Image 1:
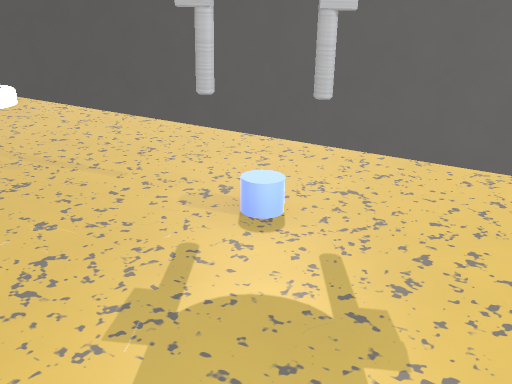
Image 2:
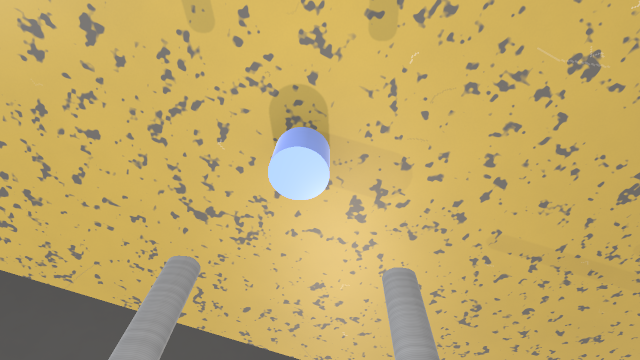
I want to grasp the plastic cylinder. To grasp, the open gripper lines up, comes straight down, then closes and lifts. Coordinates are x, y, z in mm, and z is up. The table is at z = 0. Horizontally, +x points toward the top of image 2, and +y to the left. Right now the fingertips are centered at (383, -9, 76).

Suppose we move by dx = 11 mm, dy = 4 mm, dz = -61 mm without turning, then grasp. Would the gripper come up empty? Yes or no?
No

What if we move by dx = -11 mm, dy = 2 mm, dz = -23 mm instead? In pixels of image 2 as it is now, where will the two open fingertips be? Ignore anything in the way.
(219, 244) and (367, 252)

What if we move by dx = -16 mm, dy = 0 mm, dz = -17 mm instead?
(222, 262) and (372, 270)
